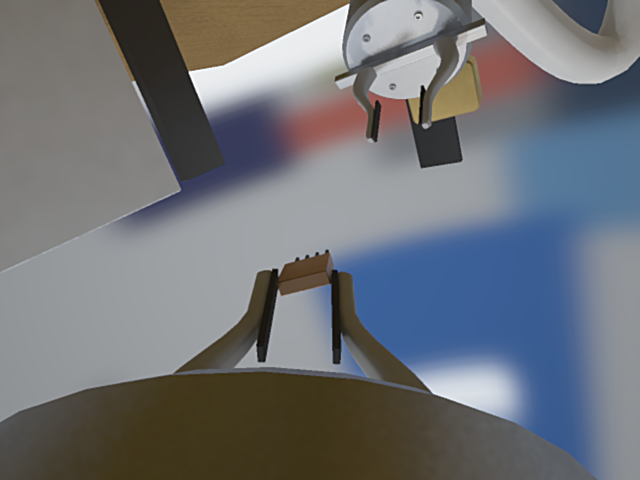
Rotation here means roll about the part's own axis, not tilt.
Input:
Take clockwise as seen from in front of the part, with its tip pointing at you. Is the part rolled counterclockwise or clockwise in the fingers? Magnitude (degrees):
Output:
19° clockwise
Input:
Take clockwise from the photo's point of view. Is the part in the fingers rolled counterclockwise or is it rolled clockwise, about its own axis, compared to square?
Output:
Counterclockwise
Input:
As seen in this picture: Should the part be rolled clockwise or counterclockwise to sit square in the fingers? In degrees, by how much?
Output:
19° clockwise
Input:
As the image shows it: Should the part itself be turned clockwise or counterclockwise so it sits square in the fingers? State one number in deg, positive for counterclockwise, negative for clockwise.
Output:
-19
